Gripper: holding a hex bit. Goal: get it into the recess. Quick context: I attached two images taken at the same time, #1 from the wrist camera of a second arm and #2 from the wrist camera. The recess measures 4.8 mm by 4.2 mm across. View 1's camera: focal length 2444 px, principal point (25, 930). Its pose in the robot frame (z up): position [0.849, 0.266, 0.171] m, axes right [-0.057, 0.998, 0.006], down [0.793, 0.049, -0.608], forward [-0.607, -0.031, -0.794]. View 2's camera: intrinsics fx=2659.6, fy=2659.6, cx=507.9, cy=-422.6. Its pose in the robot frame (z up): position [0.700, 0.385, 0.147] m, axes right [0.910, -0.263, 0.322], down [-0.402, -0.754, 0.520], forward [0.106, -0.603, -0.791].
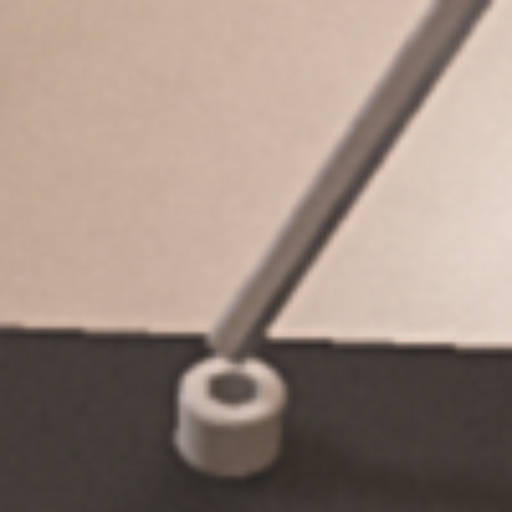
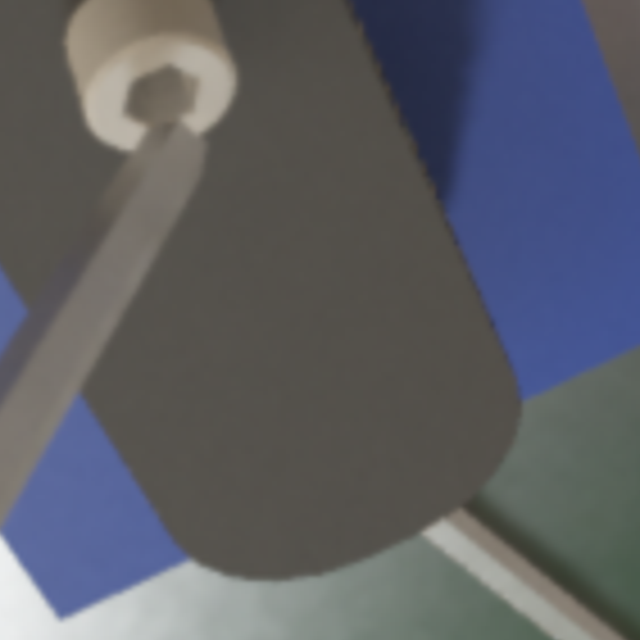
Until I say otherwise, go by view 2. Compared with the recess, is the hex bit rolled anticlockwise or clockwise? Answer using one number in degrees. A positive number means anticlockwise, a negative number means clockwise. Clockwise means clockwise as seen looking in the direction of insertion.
0

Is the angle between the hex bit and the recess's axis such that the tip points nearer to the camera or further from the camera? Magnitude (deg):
Further, 29°

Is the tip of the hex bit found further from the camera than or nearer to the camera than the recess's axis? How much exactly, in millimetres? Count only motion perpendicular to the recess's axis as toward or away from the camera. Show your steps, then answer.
View 2: tip at (174, 150), recess at (162, 97)
View 1: tip at (223, 353), recess at (233, 387)
Let g be the gap along the axis, d the offset away from view 2's camera, and s the offset to the right in view 2
s ≈ -0.3 mm
In view 2 it looks 3.0 mm out along the axis: 0.7 g + 0.71 d = 3.0
In view 1 it looks -1.0 mm across the axis (right is positive): -1.0 d - 0.07 s = -1.0
Solving: g = 3.3 mm, d = 1.0 mm
Answer: Further, 1.0 mm

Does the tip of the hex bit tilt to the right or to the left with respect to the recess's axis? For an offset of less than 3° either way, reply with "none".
Right
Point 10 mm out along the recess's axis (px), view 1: (242, 291)
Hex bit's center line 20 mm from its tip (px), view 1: (362, 148)
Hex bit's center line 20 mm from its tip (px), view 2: (80, 305)
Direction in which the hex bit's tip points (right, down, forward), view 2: [0.11, -0.17, 0.98]
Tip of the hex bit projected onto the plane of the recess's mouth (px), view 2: (162, 111)
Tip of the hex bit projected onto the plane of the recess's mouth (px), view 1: (221, 384)

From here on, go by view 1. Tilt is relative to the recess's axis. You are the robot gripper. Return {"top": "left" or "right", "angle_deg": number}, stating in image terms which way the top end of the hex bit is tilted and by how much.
{"top": "right", "angle_deg": 28}

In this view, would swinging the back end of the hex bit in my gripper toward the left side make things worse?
No
